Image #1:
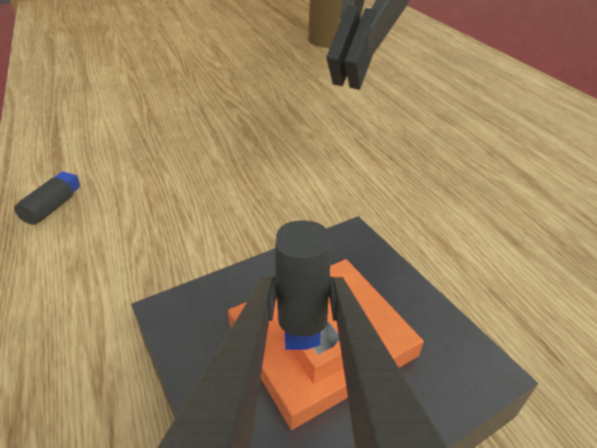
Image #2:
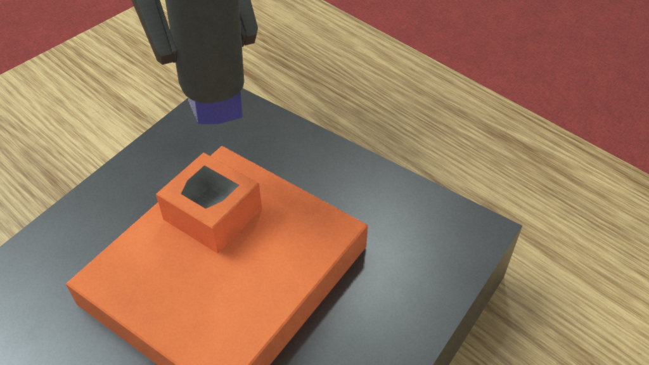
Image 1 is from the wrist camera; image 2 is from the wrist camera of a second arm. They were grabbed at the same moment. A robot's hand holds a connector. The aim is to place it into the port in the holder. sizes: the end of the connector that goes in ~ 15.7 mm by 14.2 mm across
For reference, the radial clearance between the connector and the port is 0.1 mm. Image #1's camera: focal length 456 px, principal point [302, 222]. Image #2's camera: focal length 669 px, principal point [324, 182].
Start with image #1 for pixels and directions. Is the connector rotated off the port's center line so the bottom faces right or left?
right
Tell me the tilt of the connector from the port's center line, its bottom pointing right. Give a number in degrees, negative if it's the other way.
2
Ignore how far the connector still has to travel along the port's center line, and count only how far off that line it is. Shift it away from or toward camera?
Away
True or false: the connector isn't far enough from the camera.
True
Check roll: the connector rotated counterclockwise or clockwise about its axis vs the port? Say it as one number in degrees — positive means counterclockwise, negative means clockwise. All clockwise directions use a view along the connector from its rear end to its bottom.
-31
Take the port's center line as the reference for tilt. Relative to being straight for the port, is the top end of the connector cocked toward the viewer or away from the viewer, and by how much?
Away from the viewer, 2°
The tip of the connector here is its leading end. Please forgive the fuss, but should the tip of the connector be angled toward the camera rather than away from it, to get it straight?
No
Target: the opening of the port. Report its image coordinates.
[321, 335]
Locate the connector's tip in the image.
[302, 334]
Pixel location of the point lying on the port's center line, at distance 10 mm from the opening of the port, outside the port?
[323, 322]
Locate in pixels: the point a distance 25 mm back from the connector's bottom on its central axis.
[302, 292]
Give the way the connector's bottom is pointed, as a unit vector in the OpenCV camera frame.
[0.00, 0.79, 0.61]
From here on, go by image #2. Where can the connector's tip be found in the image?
[214, 107]
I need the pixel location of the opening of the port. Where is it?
[207, 187]
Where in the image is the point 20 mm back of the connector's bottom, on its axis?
[208, 61]
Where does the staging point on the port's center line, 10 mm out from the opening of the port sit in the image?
[203, 167]
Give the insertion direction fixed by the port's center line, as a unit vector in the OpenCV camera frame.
[0.00, 0.66, 0.75]
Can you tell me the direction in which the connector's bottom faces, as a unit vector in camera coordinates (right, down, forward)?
[-0.04, 0.64, 0.77]
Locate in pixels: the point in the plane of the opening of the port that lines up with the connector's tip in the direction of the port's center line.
[221, 151]
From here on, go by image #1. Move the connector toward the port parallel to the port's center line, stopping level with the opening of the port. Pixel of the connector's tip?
[301, 362]
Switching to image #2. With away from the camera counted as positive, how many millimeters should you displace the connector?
-16.1 mm
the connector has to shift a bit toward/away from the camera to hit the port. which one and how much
toward, 16.1 mm
